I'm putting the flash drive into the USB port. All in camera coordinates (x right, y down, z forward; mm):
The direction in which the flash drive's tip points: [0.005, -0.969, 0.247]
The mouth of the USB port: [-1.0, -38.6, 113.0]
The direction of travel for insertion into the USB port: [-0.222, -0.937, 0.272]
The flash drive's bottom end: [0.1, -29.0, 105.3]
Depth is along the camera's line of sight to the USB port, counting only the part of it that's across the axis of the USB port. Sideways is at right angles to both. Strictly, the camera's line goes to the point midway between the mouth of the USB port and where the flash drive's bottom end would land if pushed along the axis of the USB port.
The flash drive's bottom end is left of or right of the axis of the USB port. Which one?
Left
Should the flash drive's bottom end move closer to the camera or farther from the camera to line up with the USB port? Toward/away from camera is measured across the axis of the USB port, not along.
Farther
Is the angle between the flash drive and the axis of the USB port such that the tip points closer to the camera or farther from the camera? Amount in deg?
0°
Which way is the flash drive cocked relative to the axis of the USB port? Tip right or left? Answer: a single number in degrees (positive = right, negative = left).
13
